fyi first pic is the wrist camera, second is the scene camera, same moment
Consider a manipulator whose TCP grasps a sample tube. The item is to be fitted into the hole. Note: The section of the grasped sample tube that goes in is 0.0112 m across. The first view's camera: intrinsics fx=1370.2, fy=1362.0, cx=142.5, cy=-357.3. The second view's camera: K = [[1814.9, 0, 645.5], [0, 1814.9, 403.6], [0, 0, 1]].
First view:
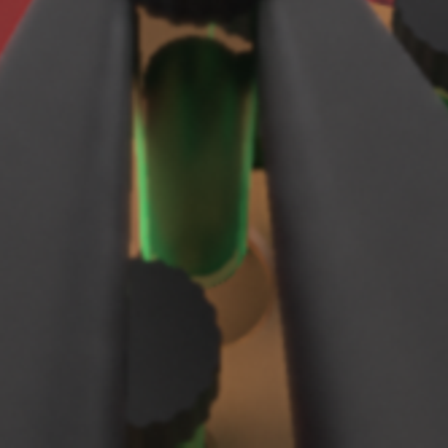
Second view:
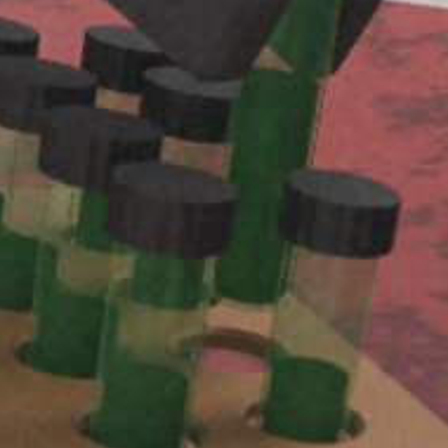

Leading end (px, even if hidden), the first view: x=193, y=242
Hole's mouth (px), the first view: x=205, y=277
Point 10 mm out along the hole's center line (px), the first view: x=206, y=230
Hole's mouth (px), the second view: x=230, y=349
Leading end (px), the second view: x=247, y=298
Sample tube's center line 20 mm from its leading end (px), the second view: x=270, y=152
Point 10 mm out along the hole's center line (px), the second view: x=241, y=278
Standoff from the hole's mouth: 7 mm
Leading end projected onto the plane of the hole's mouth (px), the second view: x=238, y=348
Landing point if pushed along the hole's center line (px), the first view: x=193, y=275
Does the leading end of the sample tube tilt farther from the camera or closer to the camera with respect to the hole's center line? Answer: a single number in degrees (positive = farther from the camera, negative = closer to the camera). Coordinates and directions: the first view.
+0.3
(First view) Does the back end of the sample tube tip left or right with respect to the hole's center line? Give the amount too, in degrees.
0.0°
